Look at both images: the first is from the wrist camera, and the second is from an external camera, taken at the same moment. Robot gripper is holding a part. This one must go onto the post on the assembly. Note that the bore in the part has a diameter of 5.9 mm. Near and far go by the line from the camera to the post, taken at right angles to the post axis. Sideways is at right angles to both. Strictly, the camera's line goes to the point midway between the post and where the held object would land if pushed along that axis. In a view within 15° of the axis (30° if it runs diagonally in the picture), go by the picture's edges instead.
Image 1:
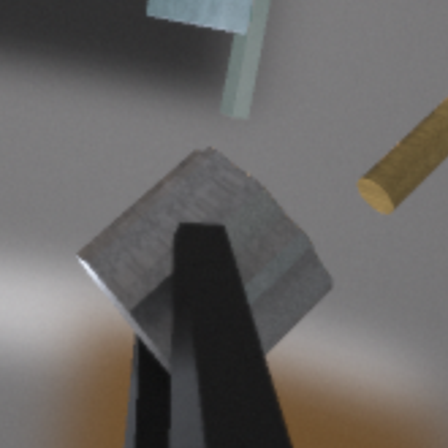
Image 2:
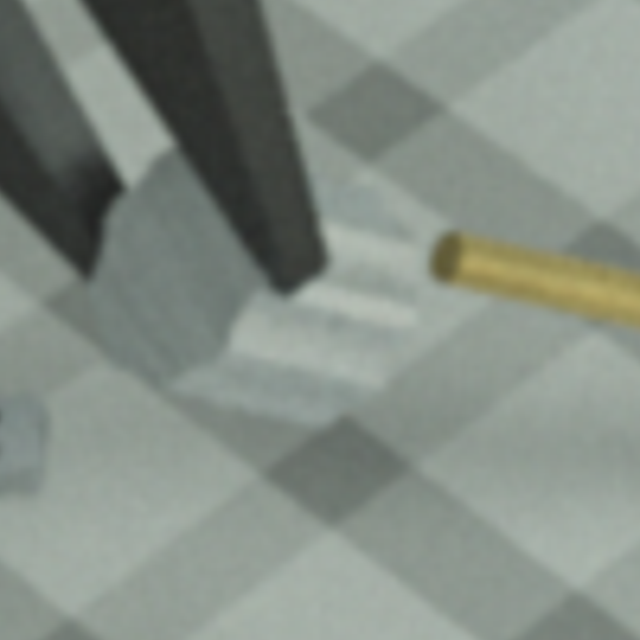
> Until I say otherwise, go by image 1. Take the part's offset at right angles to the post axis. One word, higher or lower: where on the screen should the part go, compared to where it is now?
lower

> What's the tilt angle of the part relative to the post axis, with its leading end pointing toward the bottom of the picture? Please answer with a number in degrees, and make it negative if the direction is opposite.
-1

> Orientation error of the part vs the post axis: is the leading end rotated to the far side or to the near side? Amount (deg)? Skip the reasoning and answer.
8 degrees to the near side

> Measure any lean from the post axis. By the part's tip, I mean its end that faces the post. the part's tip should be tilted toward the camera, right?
no

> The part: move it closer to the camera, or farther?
Closer

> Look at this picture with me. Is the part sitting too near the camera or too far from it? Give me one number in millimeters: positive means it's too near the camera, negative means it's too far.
-1.5 mm
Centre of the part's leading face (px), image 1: [261, 218]
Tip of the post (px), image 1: [374, 196]
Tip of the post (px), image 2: [446, 257]
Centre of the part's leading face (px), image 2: [334, 306]
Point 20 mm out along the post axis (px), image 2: [279, 219]
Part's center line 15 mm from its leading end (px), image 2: [220, 276]
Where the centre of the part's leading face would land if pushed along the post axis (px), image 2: [443, 330]
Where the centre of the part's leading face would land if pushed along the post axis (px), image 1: [330, 157]

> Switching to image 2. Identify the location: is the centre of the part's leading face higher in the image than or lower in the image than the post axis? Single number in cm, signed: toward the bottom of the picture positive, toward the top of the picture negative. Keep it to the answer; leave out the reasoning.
+0.71
